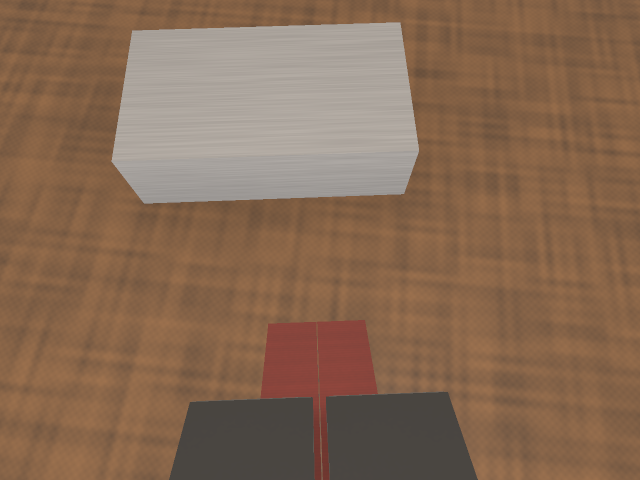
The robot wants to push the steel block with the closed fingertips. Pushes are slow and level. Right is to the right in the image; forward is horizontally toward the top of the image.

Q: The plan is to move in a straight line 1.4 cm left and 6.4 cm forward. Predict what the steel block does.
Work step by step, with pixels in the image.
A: The push goes from (317, 341) to (268, 111).
In the image, it goes mostly up.
The center of mass is at (270, 113).
The push's line passes through the center of mass.
Pushing up, through the center of mass, slides it with almost no turn.
Answer: It slides along with almost no turn.

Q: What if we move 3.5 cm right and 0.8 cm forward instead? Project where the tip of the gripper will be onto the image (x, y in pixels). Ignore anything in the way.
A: (468, 308)

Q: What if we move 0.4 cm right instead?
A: (333, 341)

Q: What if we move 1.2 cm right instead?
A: (371, 341)
